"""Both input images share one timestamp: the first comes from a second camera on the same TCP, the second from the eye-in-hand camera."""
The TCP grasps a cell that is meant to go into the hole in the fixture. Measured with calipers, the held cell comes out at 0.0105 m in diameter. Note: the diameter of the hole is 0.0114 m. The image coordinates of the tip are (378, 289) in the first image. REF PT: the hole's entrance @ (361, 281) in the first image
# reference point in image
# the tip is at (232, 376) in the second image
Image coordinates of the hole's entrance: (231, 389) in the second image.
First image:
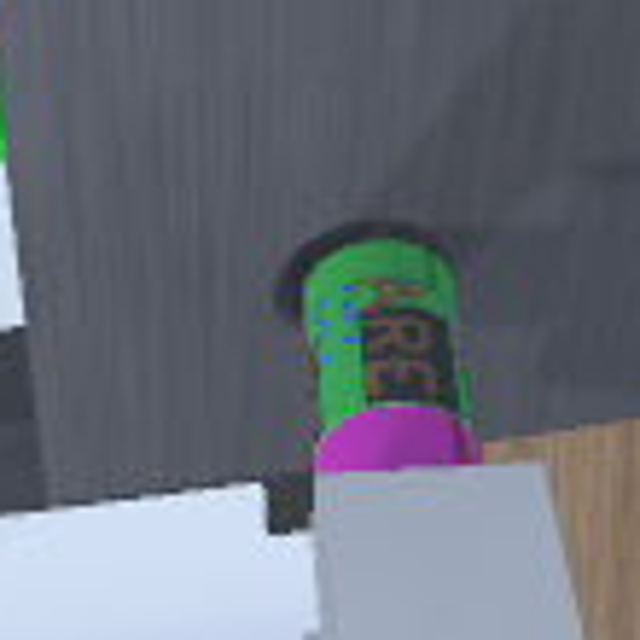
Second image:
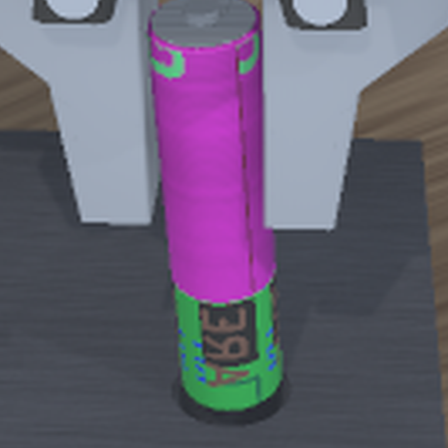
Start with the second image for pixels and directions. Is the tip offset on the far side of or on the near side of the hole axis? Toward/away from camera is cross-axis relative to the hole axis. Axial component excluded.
Far side
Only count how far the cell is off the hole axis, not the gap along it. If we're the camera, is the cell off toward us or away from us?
away from us
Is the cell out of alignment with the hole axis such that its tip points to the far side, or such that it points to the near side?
Far side
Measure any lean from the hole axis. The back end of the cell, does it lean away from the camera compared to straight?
No
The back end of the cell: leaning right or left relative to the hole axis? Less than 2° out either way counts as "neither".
Left
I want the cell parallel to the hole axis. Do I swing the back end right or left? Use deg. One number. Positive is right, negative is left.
3
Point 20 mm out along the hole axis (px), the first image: (428, 514)
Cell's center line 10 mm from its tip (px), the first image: (389, 398)
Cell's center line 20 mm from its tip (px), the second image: (220, 227)
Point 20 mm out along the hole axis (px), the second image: (229, 223)
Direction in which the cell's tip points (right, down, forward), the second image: [0.05, 0.84, 0.53]
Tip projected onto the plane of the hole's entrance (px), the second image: (232, 383)
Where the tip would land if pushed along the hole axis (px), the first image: (375, 280)
